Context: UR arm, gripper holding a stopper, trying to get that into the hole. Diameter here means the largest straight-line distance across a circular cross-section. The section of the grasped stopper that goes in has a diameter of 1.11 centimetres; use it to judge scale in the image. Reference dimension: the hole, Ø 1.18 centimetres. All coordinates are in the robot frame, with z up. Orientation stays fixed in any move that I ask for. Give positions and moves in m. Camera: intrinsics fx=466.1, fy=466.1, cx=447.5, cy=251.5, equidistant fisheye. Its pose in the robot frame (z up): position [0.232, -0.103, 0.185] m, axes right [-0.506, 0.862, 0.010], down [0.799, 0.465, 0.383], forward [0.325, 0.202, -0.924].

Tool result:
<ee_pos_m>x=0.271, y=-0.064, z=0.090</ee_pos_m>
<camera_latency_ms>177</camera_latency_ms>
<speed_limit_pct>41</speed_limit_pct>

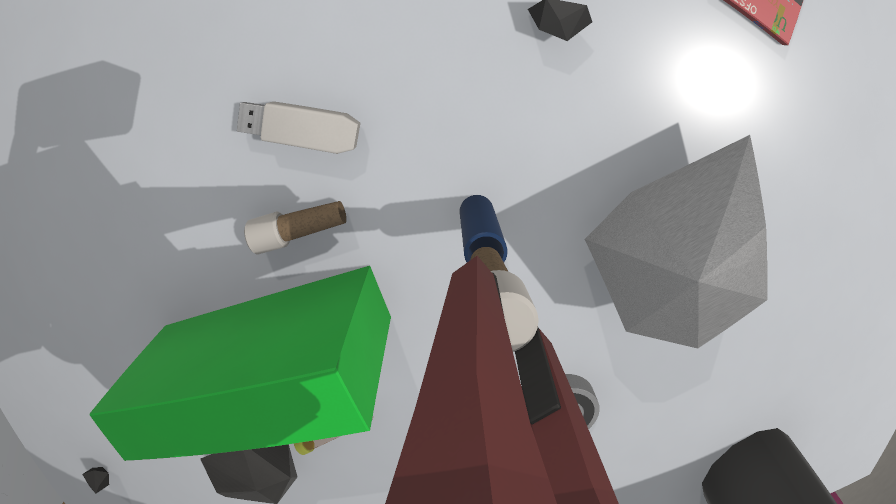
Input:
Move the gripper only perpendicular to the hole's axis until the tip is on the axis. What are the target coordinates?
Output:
x=0.272, y=-0.063, z=0.090
